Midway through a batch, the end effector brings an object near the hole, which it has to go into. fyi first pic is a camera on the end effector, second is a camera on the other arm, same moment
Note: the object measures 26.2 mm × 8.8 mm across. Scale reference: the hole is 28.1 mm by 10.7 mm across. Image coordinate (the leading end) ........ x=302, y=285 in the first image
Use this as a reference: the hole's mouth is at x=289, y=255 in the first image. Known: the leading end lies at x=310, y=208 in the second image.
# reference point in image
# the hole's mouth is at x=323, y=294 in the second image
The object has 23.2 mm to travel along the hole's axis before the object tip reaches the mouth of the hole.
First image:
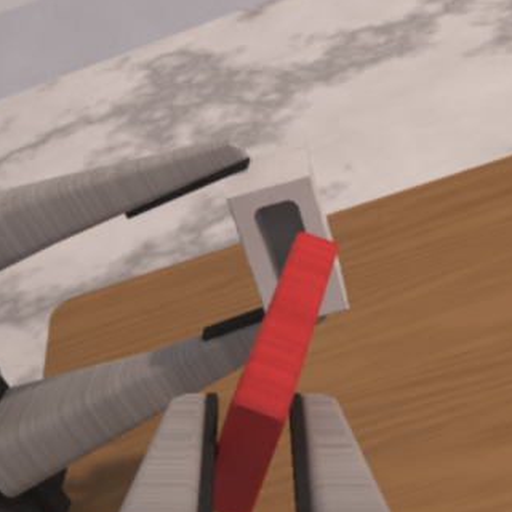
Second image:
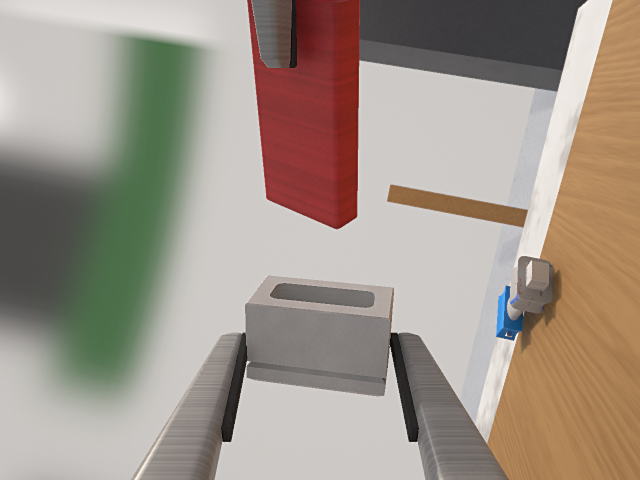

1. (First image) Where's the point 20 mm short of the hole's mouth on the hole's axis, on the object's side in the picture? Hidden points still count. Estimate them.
x=294, y=298

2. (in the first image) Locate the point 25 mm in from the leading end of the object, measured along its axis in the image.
x=276, y=359

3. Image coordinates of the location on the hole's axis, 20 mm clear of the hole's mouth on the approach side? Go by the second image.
x=325, y=224

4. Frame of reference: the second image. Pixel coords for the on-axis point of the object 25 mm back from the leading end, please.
x=306, y=117

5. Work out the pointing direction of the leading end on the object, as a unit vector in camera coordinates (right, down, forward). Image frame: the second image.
[0.03, 0.84, 0.55]

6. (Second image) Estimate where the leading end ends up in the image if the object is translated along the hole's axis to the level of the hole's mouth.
x=308, y=289

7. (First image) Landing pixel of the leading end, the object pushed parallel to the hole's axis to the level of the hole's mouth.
x=296, y=235

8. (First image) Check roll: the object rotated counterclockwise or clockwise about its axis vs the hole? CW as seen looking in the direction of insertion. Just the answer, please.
clockwise

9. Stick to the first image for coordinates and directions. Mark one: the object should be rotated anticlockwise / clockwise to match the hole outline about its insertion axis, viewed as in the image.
anticlockwise

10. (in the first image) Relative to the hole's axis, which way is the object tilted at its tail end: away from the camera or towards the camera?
away

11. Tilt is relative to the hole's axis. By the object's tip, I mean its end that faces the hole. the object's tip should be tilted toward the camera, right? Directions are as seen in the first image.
no

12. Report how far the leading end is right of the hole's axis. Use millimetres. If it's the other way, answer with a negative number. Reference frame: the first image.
2

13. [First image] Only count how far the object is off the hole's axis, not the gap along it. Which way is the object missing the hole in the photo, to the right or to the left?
It's missing it to the right.

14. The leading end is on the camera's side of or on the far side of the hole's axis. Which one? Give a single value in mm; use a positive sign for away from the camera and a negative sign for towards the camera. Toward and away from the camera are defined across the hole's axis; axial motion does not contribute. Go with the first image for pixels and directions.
-5

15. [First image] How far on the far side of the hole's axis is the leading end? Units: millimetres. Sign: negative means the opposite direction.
-5

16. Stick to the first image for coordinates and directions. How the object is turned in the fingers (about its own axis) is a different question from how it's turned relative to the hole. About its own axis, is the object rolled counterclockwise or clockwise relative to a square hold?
clockwise

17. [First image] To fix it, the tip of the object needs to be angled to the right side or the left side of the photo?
It needs to be angled to the left side.

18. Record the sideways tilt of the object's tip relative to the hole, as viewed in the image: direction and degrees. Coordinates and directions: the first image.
Right, 14.8°

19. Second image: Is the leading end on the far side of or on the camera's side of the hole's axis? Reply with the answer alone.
far side

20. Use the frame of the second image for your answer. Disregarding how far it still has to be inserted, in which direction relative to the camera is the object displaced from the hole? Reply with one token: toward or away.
away

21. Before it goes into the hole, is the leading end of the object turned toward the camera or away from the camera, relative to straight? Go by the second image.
away

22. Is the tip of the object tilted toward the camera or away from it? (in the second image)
away

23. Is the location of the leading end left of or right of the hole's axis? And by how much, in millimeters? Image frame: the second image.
4 mm left

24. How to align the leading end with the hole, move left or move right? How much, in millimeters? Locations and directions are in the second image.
4 mm right
